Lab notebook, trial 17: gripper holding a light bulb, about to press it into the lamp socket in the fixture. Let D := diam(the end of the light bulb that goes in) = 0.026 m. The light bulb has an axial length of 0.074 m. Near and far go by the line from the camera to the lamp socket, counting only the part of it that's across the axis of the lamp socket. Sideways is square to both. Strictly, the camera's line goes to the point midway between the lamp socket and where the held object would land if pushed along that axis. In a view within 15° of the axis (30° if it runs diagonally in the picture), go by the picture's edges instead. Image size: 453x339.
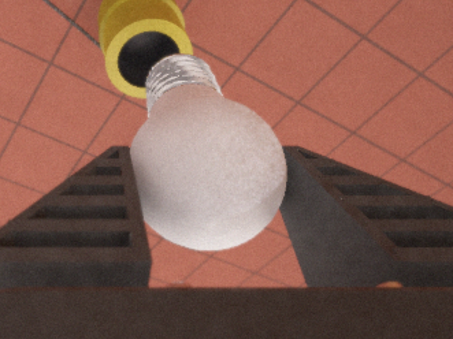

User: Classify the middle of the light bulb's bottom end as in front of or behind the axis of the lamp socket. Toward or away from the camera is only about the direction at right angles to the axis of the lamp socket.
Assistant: behind

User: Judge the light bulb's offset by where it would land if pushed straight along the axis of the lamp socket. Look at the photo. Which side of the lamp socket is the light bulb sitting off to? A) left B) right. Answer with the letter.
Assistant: B

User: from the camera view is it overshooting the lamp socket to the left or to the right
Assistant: to the right

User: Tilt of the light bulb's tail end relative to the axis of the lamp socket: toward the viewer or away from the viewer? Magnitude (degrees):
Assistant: toward, 3°

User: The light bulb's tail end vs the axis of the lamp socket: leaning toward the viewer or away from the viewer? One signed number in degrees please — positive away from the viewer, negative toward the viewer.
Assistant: -3

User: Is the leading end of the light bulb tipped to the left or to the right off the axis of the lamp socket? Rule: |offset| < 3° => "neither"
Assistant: neither

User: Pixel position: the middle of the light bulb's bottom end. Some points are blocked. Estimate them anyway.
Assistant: [178, 83]

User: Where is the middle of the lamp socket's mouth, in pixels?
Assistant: [148, 61]

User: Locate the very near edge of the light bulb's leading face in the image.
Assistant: [170, 56]

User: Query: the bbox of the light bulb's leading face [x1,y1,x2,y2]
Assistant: [147, 54, 210, 109]

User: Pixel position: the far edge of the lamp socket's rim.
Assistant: [157, 86]

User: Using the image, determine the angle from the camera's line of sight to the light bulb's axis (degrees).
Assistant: 28°

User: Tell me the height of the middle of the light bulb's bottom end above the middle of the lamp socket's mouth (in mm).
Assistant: 18.4 mm

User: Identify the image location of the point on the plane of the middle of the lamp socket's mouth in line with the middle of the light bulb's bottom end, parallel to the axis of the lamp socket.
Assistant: [170, 61]

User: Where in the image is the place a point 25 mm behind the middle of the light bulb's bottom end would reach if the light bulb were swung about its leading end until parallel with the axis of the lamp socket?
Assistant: [192, 120]
